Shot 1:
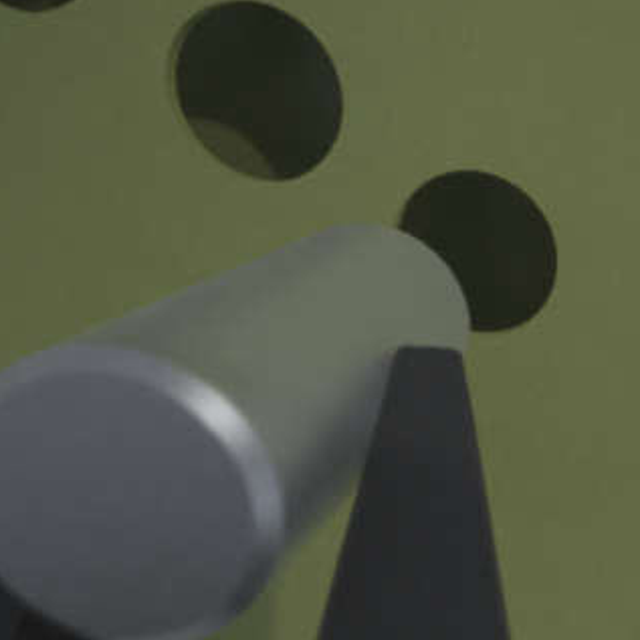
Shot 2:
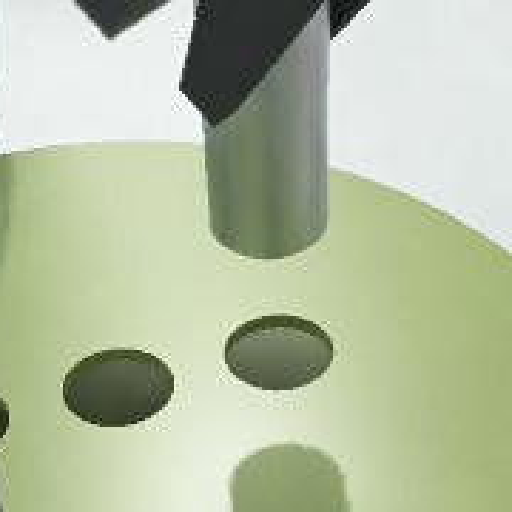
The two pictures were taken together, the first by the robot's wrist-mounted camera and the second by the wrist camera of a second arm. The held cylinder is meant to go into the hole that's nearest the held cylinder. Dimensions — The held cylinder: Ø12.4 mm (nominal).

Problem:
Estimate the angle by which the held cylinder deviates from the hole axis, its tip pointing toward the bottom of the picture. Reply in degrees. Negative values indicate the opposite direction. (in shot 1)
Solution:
0.0
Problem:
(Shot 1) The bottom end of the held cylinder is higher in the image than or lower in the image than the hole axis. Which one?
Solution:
Lower
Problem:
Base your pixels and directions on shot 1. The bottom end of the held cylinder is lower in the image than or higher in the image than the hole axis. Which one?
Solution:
Lower
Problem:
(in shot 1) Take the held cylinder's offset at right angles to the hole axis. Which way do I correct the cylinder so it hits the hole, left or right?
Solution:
right
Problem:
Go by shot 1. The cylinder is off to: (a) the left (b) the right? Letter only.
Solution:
a
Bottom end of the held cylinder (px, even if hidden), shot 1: (375, 318)
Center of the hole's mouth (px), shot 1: (474, 255)
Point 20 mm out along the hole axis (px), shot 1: (418, 297)
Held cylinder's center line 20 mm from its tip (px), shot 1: (279, 387)
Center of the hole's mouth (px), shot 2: (278, 351)
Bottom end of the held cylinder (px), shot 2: (268, 226)
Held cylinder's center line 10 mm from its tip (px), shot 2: (266, 143)
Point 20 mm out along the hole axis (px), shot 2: (274, 210)
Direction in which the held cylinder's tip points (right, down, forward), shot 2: [0.02, 0.60, 0.80]
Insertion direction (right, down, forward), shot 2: [0.02, 0.60, 0.80]
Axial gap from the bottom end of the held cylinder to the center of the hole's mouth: 20.4 mm
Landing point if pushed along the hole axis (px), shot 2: (273, 369)
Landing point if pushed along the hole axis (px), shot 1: (440, 272)
